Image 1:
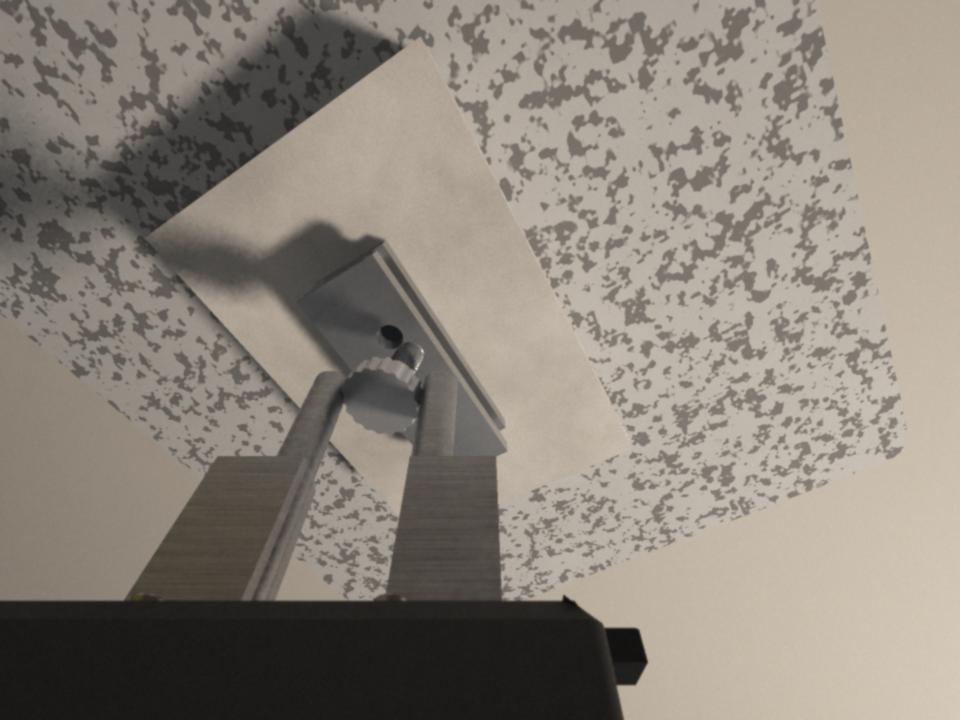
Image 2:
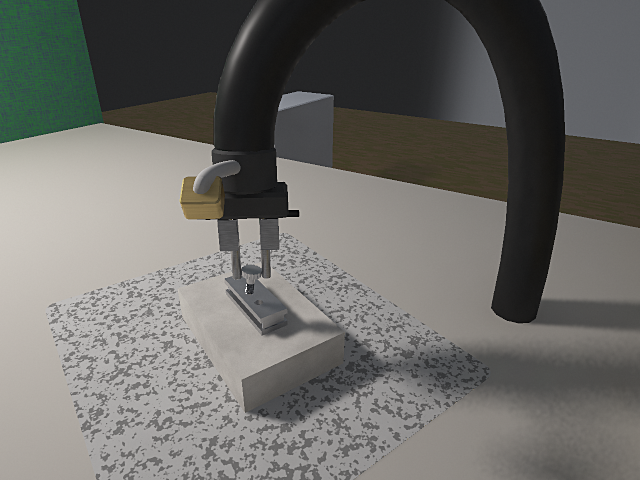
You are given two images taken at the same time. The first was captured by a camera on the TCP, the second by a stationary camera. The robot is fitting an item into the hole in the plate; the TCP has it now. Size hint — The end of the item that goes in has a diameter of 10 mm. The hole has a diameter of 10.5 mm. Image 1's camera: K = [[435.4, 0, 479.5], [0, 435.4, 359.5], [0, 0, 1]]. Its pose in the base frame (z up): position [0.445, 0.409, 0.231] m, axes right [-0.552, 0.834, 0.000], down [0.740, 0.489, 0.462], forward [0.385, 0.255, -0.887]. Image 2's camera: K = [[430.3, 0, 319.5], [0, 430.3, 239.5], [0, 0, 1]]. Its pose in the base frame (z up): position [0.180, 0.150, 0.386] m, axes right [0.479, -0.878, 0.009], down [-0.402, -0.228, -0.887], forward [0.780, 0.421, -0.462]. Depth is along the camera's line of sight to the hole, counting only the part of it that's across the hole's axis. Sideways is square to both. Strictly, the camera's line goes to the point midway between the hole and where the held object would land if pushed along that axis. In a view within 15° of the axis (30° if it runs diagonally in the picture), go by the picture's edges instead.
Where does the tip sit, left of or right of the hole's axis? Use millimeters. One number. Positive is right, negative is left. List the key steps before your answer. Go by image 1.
Tip at (411, 352), hole at (389, 337)
Gap along the axis ≈ 15.0 mm
Pushed straight in, it lands at (416, 335)
Its miss has a component of 24.3 px right
Scale that way ≈ 2.58 px/mm
Offset = 24.3 / 2.58 = 9.4 mm
Answer: +9.4

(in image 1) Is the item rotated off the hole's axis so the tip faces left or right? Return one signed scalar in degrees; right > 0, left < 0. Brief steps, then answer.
Tip at (411, 352)
30 mm back along its center line: (382, 398)
If it were straight, that would be at (397, 397)
The difference has a component of 13.5 px left
At about 3.34 px/mm, that's 13.5 / 3.34 = 4.0 mm
Its rear end leans asin(4.0 / 30) = 8° that way, so its tip points right
Answer: +8

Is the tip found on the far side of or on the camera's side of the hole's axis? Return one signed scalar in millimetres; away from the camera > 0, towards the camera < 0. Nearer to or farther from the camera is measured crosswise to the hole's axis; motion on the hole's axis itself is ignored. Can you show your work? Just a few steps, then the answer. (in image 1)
Image 1: tip at (411, 352), hole at (389, 337)
Image 2: tip at (249, 292), hole at (258, 302)
Let g be the gap along the axis, d the offset away from image 1's camera, and s the offset to the right in image 1
s ≈ 9.4 mm
In image 1 it looks 2.1 mm out along the axis: 0.45 g + 0.89 d - 0.05 s = 2.1
In image 2 it looks 12.4 mm out along the axis: 0.81 g + 0.51 d + 0.27 s = 12.4
Solving: g = 15.2 mm, d = -4.8 mm
Answer: -4.8

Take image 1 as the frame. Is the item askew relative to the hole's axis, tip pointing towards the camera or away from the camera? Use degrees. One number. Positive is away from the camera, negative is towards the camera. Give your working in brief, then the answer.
If it were straight, the item would be seen about 28° from end-on
It's seen about 33° from end-on
Its rear end leans 33 - 28 = 5° away from the camera, so its tip points towards the camera
Answer: -5

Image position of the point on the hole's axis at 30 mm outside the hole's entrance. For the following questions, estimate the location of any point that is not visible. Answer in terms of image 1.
(373, 374)

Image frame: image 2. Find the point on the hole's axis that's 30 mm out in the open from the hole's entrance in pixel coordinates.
(257, 281)

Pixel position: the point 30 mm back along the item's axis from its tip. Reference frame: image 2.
(251, 271)

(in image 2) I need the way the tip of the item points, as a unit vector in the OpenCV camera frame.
[-0.16, 0.89, 0.43]

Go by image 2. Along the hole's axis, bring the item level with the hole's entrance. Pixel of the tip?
(250, 303)
